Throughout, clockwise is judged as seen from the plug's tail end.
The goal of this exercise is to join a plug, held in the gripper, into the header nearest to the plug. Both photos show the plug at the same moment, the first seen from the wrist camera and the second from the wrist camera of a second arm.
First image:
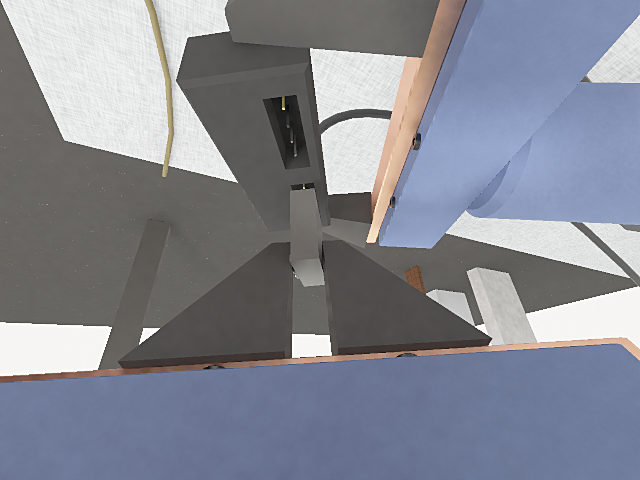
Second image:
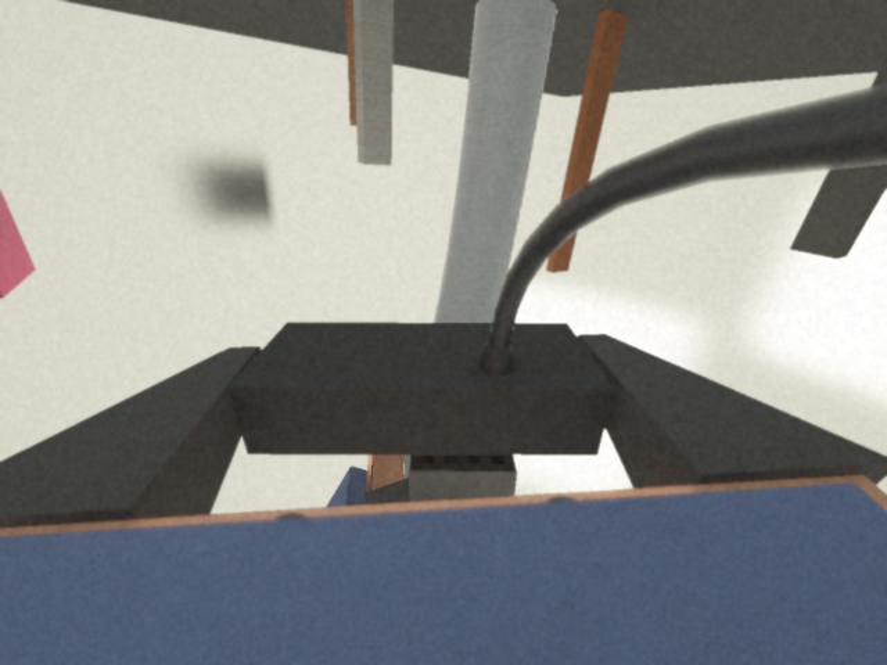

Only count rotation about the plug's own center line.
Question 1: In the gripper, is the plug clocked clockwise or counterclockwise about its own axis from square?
counterclockwise
